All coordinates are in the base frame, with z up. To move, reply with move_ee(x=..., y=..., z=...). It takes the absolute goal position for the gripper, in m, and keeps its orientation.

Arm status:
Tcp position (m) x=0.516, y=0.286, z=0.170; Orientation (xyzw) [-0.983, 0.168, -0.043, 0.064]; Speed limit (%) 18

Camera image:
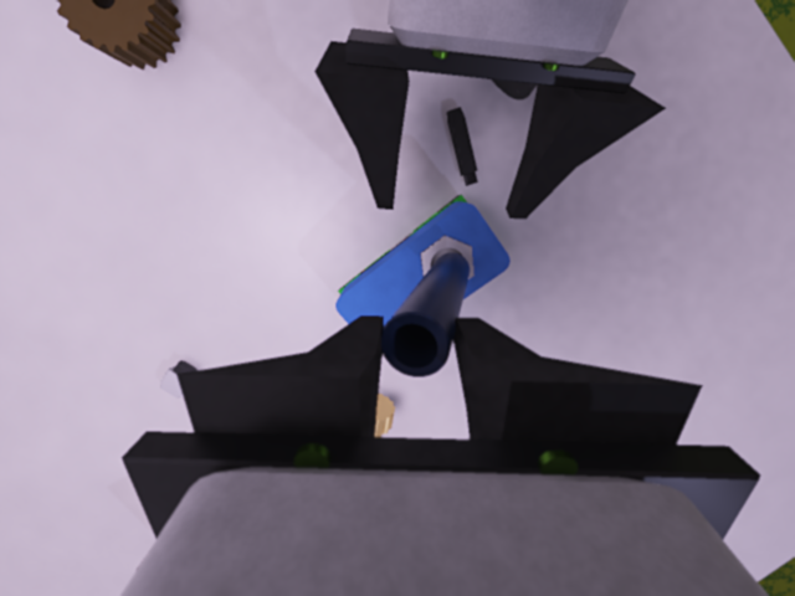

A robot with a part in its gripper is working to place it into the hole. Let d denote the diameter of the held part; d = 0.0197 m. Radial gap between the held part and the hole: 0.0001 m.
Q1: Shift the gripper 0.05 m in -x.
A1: move_ee(x=0.466, y=0.286, z=0.170)
